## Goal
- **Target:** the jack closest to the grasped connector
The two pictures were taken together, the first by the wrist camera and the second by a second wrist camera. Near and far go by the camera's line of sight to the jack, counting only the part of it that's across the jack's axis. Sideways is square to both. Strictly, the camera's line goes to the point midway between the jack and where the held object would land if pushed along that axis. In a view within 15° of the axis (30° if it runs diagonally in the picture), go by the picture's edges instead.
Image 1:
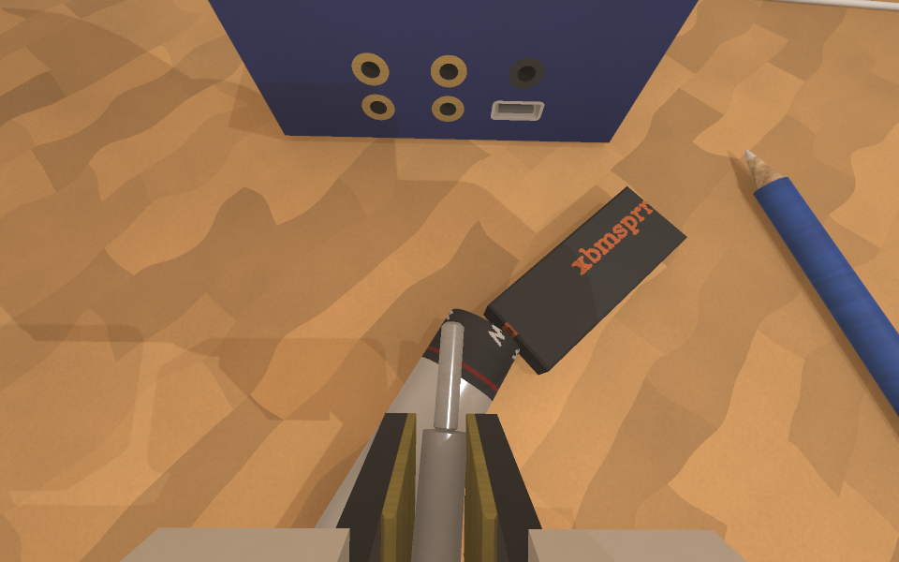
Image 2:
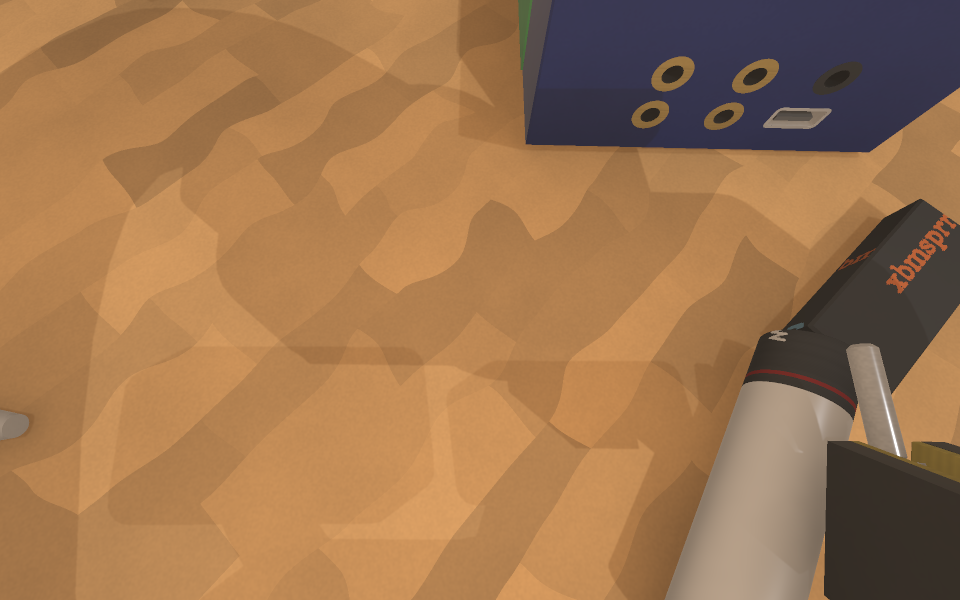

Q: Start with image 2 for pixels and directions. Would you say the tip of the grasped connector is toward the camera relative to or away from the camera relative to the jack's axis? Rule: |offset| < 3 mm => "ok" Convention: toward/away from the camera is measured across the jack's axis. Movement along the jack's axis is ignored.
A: ok

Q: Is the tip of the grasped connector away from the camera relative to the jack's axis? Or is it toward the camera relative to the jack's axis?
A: toward

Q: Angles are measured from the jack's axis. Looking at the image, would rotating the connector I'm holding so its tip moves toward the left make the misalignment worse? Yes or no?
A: No

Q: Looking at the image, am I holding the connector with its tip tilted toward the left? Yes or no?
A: No

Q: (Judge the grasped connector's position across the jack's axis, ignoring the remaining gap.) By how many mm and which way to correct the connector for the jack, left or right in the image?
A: 2.7 mm left

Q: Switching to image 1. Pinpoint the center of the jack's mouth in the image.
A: (448, 71)

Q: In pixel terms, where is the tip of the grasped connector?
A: (453, 323)

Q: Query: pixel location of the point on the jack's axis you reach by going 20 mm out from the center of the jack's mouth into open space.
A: (447, 137)

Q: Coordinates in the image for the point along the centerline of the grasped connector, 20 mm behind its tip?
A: (444, 444)

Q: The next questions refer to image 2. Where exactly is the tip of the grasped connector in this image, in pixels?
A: (861, 345)

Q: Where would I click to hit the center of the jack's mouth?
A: (754, 76)

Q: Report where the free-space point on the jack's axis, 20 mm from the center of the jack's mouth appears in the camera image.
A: (776, 146)

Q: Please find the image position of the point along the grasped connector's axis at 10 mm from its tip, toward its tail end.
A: (876, 406)

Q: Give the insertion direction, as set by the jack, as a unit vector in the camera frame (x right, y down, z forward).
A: [0.01, -0.94, 0.34]

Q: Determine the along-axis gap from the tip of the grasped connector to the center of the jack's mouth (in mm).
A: 63.7

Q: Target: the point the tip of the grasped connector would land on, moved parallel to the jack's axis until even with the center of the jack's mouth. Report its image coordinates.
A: (768, 67)

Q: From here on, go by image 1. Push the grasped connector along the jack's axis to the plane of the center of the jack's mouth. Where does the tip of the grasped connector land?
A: (454, 63)

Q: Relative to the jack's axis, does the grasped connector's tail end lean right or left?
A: left

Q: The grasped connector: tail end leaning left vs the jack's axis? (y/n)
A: yes
